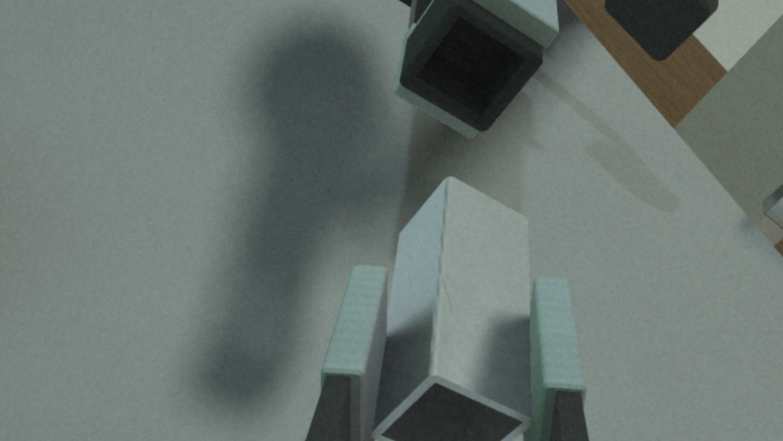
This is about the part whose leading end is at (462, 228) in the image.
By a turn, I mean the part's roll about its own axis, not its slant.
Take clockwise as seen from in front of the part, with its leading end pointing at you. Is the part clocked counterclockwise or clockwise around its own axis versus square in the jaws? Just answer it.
counterclockwise

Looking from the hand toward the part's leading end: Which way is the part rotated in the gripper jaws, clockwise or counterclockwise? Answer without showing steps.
clockwise

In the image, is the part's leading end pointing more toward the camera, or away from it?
away

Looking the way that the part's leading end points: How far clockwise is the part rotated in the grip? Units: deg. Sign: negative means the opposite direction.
31

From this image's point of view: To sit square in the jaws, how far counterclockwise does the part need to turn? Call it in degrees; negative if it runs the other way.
31
